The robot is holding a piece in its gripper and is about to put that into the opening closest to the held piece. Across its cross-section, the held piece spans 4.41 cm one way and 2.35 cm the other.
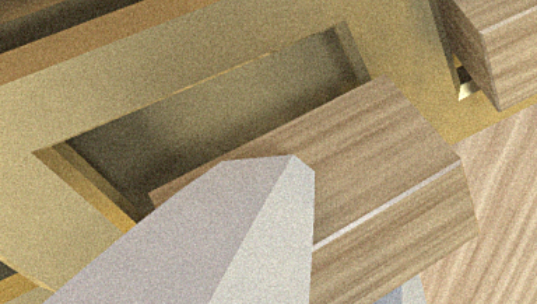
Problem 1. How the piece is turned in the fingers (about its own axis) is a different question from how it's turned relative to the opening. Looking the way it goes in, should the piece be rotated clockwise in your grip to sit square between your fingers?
No
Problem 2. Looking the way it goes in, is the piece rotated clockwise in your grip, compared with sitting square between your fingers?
Yes
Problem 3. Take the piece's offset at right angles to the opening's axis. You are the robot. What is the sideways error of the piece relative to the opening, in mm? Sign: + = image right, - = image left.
+6.8 mm
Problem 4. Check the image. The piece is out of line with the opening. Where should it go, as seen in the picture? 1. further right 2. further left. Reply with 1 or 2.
2
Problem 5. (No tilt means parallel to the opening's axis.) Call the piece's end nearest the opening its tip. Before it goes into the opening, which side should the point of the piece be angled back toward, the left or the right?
It should be angled back toward the right.
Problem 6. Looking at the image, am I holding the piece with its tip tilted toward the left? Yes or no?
Yes
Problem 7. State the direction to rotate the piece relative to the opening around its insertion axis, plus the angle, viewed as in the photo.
counterclockwise, 3°
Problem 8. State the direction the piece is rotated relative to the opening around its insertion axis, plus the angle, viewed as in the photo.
clockwise, 3°
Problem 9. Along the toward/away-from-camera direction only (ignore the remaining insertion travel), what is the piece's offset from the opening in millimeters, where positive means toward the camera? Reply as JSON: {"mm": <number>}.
{"mm": -4.0}
